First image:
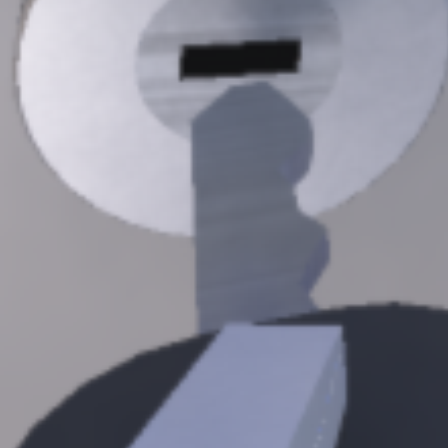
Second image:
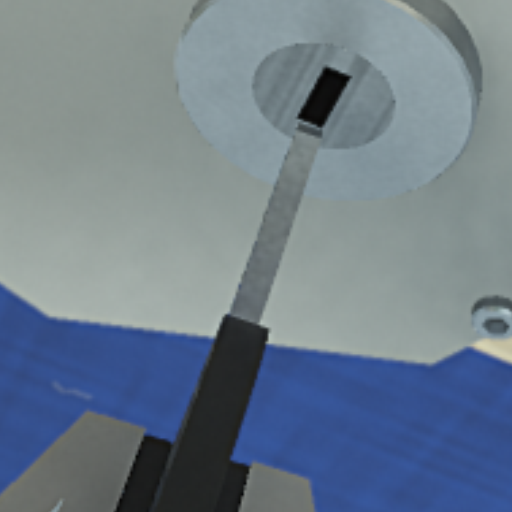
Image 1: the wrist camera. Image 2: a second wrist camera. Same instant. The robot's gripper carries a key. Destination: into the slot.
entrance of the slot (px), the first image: (240, 58)
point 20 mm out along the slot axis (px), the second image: (263, 280)
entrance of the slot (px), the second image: (323, 97)
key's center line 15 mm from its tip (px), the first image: (263, 251)
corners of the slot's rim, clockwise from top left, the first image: (180, 45), (301, 37), (299, 72), (179, 80)
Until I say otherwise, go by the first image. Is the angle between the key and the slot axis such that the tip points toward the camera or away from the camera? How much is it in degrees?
toward, 0.4°
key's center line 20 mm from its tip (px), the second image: (238, 333)
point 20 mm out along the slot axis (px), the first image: (243, 257)
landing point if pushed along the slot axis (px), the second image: (318, 99)
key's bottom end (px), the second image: (307, 134)
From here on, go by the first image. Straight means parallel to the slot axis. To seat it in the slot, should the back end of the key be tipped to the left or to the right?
left
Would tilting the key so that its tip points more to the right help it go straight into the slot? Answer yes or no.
yes
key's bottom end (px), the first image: (250, 98)
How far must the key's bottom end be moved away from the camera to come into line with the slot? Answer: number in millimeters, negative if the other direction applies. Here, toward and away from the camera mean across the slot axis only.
-0.3
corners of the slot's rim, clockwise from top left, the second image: (325, 65), (351, 76), (322, 128), (296, 117)
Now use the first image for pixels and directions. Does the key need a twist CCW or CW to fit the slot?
It needs a 5.0° twist CW.
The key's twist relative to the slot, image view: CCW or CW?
CCW
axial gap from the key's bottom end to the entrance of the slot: 4.2 mm
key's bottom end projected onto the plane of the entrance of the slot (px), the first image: (249, 61)
